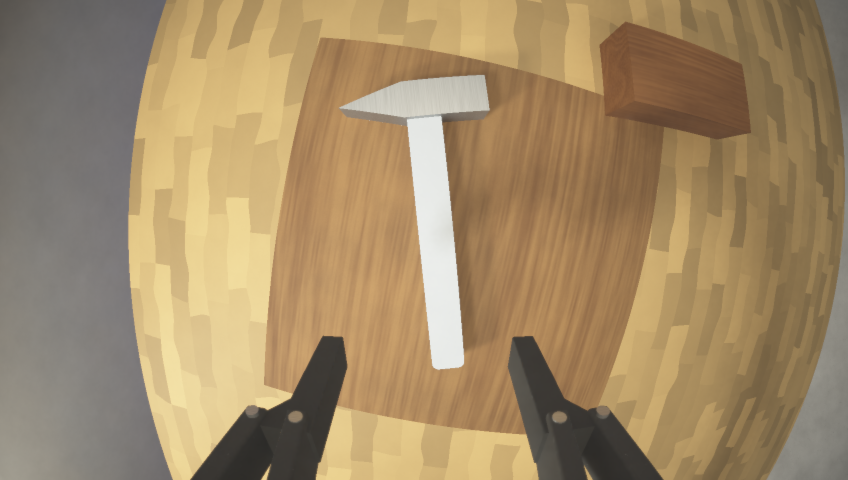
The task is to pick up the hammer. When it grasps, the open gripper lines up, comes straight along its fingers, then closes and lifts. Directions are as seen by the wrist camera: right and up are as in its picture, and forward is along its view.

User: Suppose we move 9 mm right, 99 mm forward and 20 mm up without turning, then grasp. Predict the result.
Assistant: It swings in the fingers, since they grip too far from its center of mass.

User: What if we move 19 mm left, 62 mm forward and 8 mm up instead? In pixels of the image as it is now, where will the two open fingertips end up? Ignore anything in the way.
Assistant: [336, 306] and [453, 308]

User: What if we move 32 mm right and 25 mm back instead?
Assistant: [420, 376] and [603, 365]

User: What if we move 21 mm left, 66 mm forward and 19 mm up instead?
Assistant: [334, 287] and [449, 288]

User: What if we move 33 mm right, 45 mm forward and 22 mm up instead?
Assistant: [423, 286] and [548, 285]
